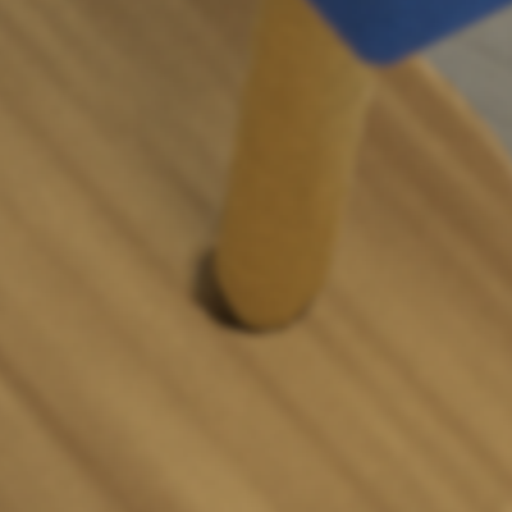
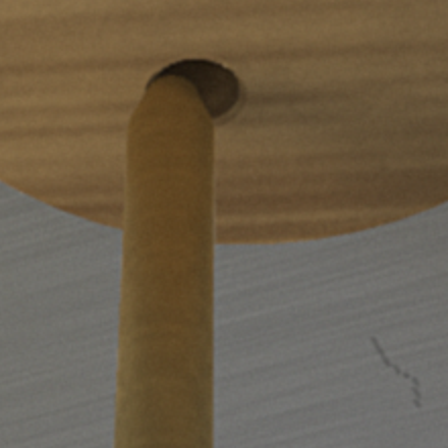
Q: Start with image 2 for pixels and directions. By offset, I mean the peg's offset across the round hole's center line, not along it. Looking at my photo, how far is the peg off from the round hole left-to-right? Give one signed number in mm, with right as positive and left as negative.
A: -1.9 mm
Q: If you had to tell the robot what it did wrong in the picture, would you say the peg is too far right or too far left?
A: I'd say it's too far left.
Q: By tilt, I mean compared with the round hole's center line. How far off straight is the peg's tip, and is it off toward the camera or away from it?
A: 2°, away from the camera
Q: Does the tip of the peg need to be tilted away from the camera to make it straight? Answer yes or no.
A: no
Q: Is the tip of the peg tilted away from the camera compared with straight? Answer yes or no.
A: yes
